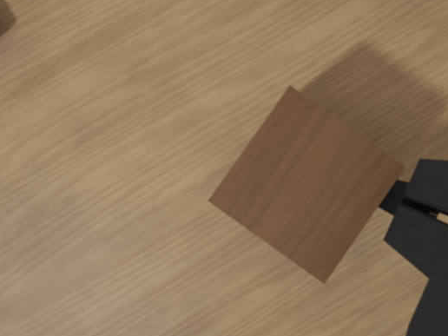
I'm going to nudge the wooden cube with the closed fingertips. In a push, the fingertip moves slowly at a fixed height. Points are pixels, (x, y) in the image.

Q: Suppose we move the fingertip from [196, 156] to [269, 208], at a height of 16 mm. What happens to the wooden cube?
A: It slides, and turns counterclockwise by about 25° (seen from above).
